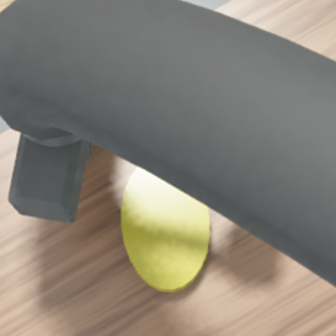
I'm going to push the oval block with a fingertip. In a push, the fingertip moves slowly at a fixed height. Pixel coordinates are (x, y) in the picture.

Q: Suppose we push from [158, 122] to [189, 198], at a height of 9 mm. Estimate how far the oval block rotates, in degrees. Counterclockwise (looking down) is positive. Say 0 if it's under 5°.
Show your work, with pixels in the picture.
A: In the picture, it goes mostly down.
The center of mass is at [165, 224].
The push's line passes right of the center of mass.
Pushing down, right of the center of mass, turns it clockwise.
Answer: -16
